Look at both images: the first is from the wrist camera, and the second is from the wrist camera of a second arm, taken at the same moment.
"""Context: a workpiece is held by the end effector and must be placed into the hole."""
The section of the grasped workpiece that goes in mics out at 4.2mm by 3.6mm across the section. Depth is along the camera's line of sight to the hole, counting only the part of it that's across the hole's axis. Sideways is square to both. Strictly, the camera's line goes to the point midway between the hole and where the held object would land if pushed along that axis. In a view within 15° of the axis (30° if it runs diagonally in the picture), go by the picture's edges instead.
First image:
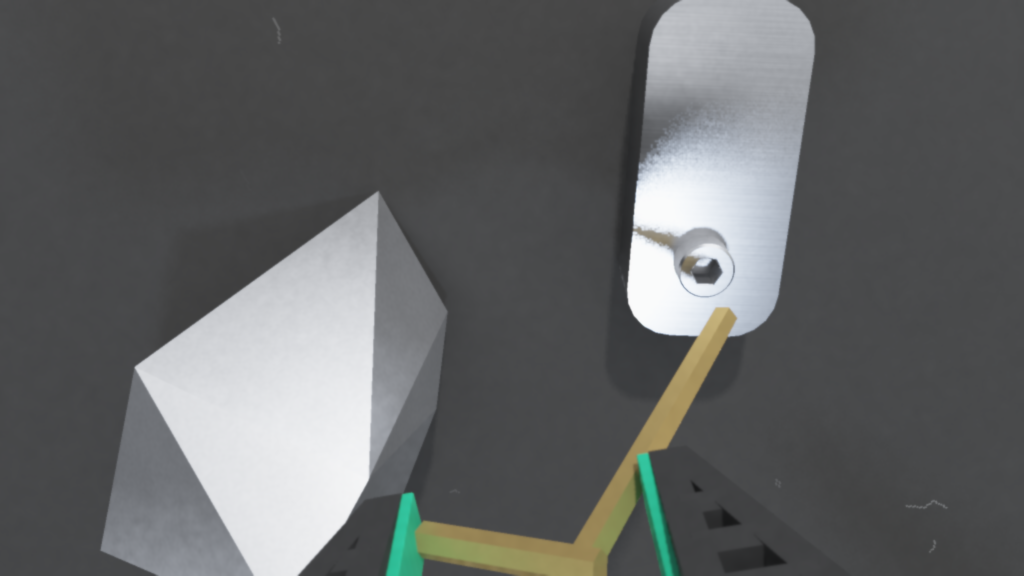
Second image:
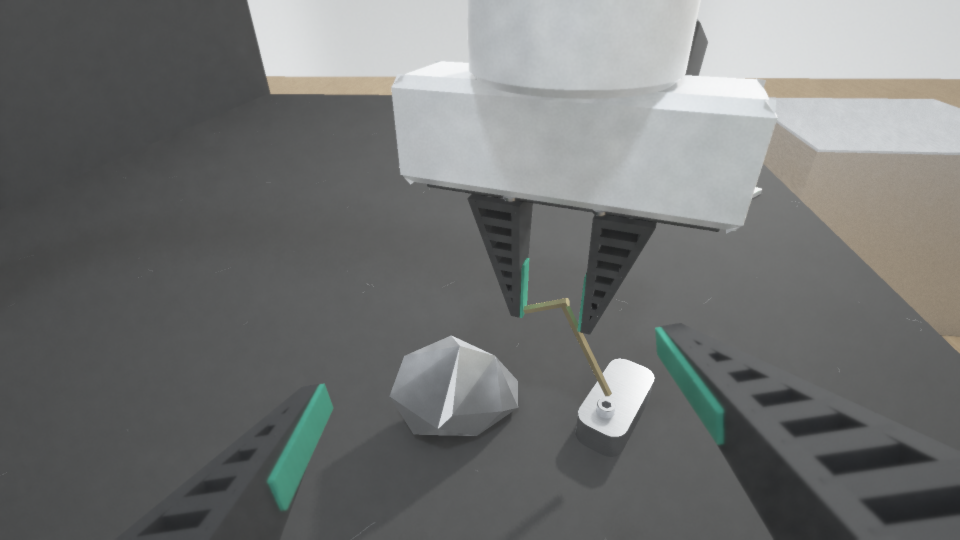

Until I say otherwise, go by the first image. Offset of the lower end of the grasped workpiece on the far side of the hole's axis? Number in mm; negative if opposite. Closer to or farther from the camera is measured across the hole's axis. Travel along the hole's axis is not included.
3.3
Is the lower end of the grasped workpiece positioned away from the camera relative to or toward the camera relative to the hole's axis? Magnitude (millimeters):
away, 3.3 mm
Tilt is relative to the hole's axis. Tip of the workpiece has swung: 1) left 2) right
2
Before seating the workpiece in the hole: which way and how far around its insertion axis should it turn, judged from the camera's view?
clockwise 13°
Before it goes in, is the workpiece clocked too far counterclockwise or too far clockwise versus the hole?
counterclockwise
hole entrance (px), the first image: (706, 271)
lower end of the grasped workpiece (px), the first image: (724, 317)
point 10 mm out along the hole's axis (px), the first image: (719, 294)
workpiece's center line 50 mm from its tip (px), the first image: (605, 524)
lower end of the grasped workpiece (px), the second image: (608, 394)
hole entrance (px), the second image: (606, 404)
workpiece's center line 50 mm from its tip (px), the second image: (569, 314)
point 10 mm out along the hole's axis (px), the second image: (608, 390)
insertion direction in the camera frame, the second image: [0.02, 0.85, 0.53]
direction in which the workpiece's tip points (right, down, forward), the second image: [0.45, 0.82, 0.35]
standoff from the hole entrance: 11.0 mm
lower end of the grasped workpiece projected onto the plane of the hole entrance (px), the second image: (605, 409)
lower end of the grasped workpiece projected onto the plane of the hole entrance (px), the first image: (710, 291)
